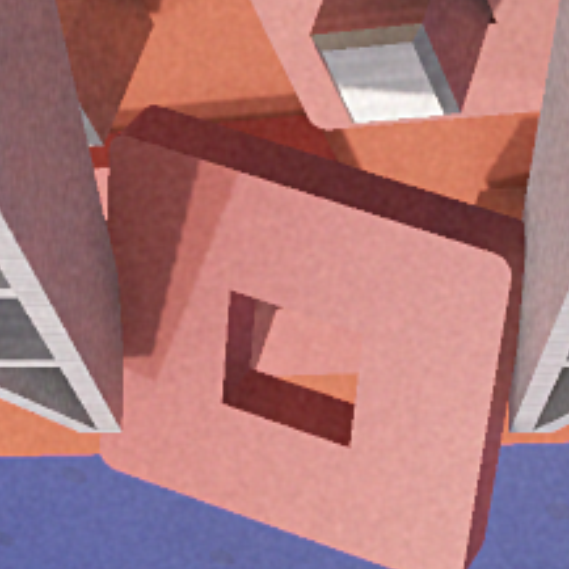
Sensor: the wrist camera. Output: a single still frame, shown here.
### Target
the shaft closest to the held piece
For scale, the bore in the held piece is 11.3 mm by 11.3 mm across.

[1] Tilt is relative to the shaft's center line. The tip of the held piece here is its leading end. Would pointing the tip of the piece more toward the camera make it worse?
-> No
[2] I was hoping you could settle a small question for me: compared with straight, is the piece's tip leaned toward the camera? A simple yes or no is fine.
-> No
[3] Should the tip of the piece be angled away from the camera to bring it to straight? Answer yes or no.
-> no
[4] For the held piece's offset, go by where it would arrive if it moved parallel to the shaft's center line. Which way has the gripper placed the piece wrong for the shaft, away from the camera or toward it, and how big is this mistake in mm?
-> Away from the camera, 2.7 mm.
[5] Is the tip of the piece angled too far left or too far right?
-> Too far right
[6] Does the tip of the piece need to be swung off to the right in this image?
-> No.
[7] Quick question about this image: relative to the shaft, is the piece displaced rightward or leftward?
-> It's displaced rightward.
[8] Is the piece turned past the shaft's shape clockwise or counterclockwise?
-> clockwise
